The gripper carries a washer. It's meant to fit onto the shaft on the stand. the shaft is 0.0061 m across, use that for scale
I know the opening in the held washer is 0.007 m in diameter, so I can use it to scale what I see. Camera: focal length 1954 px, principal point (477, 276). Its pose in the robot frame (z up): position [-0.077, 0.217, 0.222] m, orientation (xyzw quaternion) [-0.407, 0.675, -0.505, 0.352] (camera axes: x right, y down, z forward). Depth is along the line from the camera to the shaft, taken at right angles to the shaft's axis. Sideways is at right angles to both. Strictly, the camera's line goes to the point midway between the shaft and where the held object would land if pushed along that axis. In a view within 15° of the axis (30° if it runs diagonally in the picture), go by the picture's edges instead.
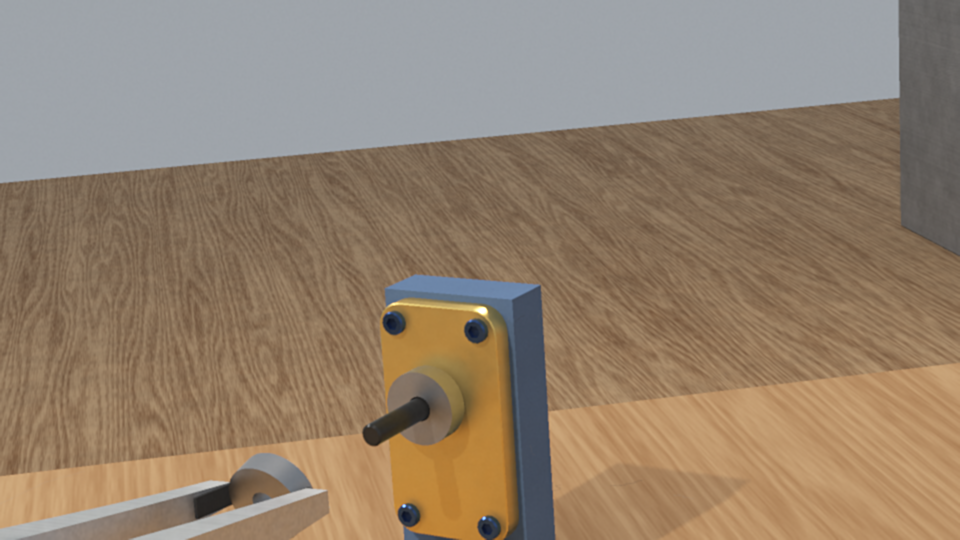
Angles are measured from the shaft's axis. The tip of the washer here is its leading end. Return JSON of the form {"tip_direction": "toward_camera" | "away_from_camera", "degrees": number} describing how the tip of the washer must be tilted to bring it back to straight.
{"tip_direction": "away_from_camera", "degrees": 9}
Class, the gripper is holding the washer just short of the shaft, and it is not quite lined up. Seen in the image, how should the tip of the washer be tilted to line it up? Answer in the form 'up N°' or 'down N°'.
down 13°
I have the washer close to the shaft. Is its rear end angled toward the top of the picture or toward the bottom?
Bottom
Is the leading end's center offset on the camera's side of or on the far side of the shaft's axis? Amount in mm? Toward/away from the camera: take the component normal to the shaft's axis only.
6.9 mm to the camera's side
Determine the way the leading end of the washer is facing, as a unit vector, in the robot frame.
[0.53, -0.80, 0.27]
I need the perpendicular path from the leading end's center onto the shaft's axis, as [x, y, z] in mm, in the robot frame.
[5.1, 3.5, -3.1]
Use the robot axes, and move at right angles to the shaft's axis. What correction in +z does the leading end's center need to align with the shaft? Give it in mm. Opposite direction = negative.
-3.1
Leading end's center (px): (281, 488)
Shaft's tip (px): (370, 436)
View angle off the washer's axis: 52°
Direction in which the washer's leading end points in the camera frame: [0.48, -0.49, 0.73]
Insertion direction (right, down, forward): [0.51, -0.24, 0.83]
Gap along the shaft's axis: 47.6 mm
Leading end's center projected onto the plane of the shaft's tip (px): (389, 427)
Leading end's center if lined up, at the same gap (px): (261, 497)
